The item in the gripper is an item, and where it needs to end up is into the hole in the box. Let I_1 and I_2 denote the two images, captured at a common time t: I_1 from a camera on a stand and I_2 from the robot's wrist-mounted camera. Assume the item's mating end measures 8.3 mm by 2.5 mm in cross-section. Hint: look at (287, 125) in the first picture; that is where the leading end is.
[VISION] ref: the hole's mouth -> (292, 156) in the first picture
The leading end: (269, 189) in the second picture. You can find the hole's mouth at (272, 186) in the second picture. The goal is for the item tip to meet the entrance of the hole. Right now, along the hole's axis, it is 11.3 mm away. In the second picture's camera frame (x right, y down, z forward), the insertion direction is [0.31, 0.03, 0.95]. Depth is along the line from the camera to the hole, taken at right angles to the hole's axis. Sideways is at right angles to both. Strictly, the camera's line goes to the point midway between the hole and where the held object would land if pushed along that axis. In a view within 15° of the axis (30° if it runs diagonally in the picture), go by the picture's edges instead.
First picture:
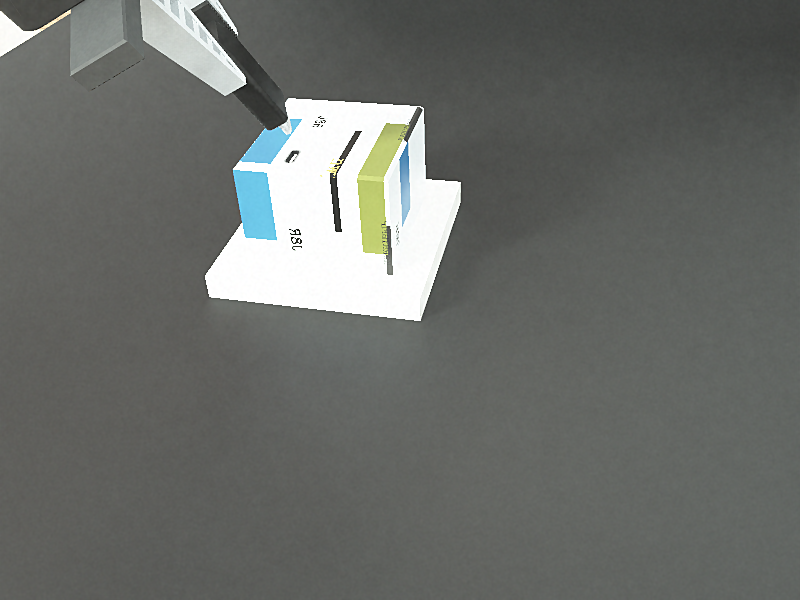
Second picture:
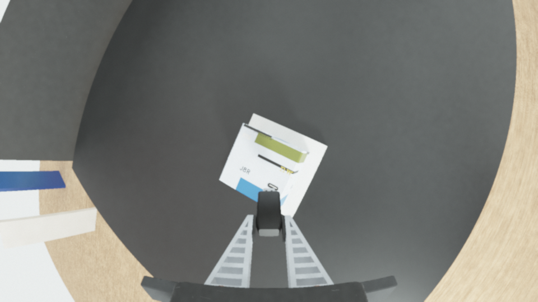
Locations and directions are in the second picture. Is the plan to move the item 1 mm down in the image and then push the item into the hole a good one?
No. That move goes the wrong way. Swing the item's tail end 32° up in the image and 3° away from the camera, pivoting on its leading end. Roll it 21° clockwise, as seen from its tail end. Move the item 1 mm up in the image. Then slide it straight in.
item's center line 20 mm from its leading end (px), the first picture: (251, 84)
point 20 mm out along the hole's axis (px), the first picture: (285, 98)
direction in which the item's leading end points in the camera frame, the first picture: [0.43, 0.43, 0.79]
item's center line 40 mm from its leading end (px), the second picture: (269, 231)
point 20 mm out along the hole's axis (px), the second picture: (264, 190)
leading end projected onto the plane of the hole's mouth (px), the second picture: (273, 187)
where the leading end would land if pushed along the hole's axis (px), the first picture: (291, 157)
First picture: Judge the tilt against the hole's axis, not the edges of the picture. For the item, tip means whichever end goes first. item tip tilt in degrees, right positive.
27
